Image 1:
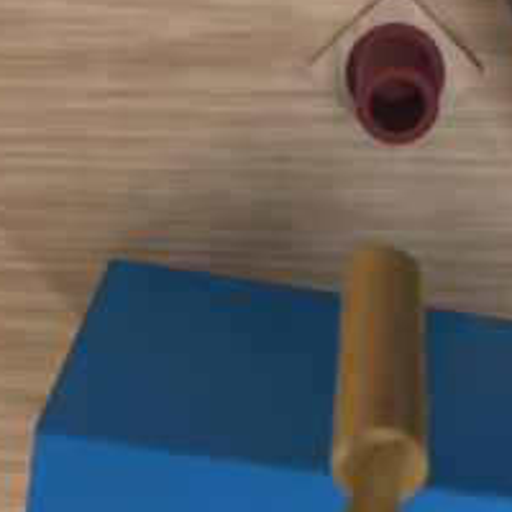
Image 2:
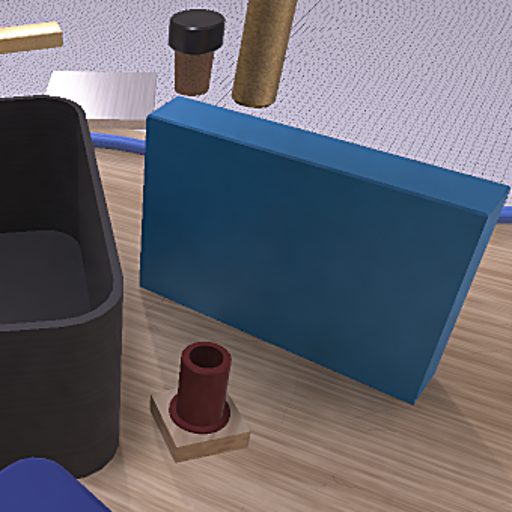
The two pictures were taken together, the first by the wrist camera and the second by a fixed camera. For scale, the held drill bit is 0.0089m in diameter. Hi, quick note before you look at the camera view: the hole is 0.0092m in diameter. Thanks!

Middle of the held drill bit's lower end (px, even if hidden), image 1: (382,275)
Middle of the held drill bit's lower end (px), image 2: (252,102)
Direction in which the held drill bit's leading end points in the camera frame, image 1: [-0.01, -0.44, 0.90]
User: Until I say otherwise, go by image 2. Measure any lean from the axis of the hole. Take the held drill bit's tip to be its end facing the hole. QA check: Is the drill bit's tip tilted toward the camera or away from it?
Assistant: The tip is tilted 8° toward the camera.
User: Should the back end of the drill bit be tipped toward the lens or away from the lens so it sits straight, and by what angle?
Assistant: Toward the lens, 8°
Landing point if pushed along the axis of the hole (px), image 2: (215,361)
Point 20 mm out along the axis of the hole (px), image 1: (399,143)
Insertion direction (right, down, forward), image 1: [-0.03, -0.30, 0.95]
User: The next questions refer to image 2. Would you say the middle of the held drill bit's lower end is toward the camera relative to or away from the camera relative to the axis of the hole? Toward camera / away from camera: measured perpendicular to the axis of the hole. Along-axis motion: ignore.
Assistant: Toward
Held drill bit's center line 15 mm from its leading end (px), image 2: (268,24)
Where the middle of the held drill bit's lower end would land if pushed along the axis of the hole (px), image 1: (379,101)
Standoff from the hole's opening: 72.0 mm
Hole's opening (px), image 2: (206,356)
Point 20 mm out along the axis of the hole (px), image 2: (213,298)
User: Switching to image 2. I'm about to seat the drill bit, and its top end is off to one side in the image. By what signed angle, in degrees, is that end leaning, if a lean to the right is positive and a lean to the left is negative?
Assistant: 3°
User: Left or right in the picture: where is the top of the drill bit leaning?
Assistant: Right
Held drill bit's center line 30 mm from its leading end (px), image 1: (379,439)
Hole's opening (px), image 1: (397,105)
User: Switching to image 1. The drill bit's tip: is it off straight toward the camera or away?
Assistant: Toward, by 8°.
